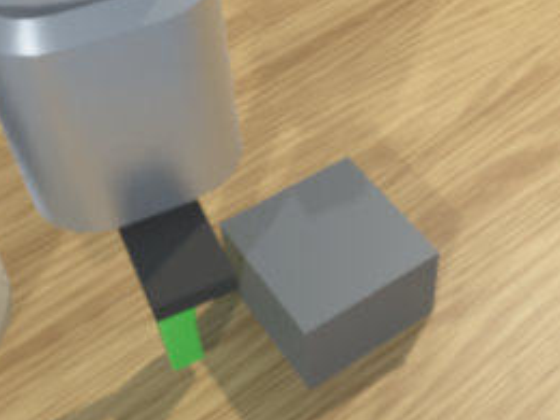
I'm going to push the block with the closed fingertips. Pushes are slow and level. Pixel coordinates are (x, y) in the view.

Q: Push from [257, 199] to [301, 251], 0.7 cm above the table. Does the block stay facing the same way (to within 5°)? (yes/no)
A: yes
